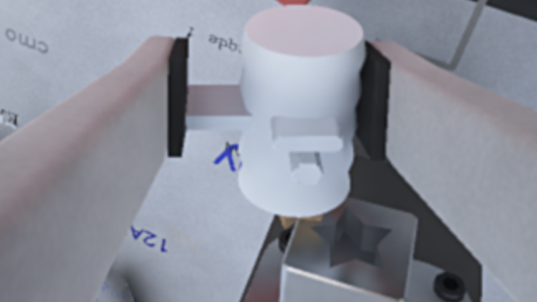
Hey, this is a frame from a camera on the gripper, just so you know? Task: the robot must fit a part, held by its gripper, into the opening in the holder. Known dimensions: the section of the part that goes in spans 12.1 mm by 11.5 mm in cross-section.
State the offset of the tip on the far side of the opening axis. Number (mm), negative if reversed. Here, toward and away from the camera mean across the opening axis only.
5.5
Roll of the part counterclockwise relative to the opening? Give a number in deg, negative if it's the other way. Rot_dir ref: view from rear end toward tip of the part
21
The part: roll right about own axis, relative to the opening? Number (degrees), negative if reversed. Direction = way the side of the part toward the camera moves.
21
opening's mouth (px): (352,238)
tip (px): (292,206)
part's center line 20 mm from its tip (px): (297,122)
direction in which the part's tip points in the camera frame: [-0.01, 0.89, 0.46]
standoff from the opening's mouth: 0.2 mm
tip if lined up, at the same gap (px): (352,238)
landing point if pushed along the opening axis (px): (292,206)
